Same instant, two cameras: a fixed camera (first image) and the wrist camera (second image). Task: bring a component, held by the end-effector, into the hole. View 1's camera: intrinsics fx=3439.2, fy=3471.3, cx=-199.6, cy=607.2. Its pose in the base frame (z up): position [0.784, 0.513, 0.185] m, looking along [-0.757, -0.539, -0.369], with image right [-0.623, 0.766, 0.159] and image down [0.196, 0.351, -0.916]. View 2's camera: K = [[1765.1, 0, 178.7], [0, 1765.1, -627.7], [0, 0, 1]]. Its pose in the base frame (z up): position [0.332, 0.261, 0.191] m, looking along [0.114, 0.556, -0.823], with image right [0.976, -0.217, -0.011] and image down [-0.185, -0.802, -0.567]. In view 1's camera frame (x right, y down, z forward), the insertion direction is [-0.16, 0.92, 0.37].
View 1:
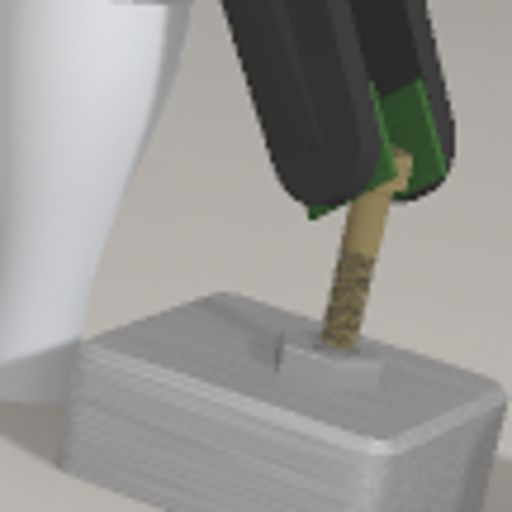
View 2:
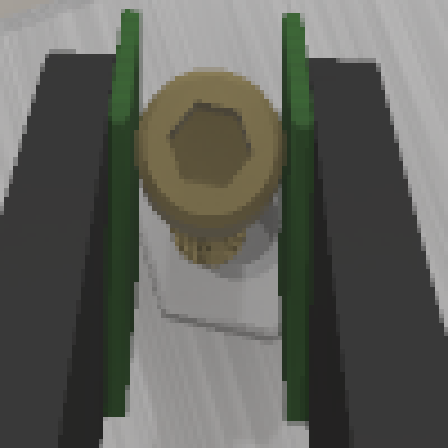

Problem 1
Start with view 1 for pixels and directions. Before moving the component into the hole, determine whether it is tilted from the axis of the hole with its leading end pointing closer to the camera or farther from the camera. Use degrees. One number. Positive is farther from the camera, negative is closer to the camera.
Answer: 0

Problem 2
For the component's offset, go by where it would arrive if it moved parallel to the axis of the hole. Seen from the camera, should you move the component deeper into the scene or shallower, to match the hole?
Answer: Shallower

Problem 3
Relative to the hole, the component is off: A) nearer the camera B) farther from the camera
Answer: B

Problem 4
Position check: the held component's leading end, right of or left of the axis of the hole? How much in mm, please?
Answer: Right, 1 mm
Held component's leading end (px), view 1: (338, 342)
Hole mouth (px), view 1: (331, 345)
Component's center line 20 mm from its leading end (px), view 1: (367, 212)
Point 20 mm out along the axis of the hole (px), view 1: (360, 215)
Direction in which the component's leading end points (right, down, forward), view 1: [-0.16, 0.92, 0.37]
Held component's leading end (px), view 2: (208, 225)
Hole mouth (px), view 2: (237, 216)
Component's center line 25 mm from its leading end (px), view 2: (210, 159)
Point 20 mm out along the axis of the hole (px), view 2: (242, 164)
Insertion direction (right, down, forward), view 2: [0.01, 0.57, 0.82]
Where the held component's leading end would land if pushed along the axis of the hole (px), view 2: (208, 225)
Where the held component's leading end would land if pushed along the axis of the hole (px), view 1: (338, 343)
